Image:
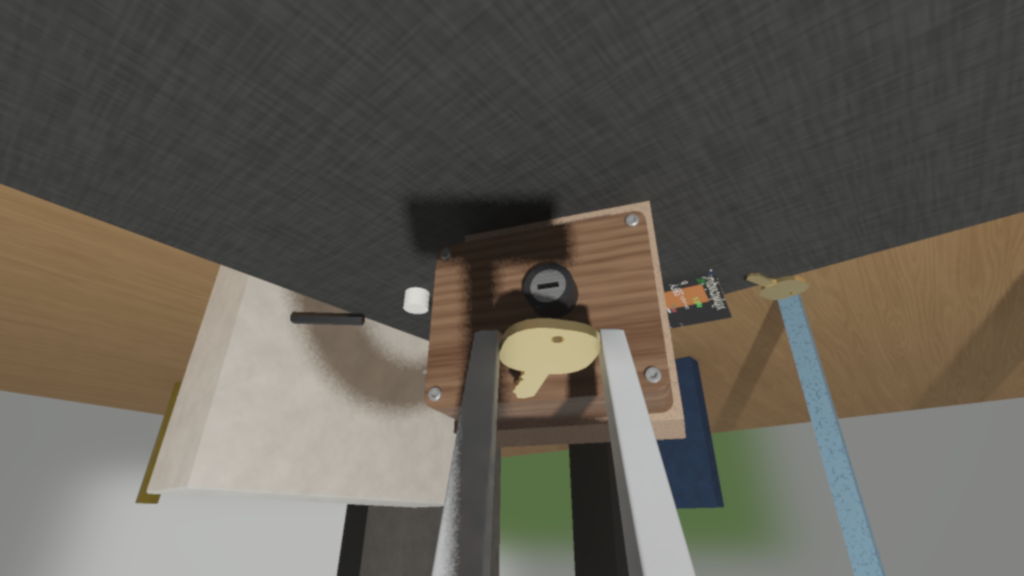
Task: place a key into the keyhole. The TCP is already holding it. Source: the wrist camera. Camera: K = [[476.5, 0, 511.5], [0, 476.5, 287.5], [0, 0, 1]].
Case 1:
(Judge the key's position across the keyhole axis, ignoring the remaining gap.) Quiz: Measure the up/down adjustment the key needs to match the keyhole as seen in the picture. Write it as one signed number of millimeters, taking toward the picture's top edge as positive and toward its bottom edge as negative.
+43.3 mm
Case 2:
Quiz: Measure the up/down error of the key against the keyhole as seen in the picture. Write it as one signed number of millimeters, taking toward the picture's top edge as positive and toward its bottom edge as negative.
-43.3 mm
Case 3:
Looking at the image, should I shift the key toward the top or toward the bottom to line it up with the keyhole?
Shift it toward the top of the image.
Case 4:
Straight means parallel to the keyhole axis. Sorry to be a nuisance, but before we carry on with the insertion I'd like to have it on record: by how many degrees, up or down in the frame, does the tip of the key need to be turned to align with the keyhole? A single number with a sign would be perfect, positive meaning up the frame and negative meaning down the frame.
+7°
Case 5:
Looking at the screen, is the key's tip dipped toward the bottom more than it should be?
Yes
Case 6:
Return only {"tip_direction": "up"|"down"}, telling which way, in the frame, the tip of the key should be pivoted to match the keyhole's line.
{"tip_direction": "up"}
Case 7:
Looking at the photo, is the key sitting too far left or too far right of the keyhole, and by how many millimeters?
Too far left, 10.6 mm
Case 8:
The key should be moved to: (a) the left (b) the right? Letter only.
b
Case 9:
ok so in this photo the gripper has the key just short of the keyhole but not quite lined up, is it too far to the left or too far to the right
too far to the left
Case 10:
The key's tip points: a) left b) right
a
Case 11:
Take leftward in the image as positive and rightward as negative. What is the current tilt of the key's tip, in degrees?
31°
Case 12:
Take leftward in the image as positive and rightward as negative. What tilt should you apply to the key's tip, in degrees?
-31°
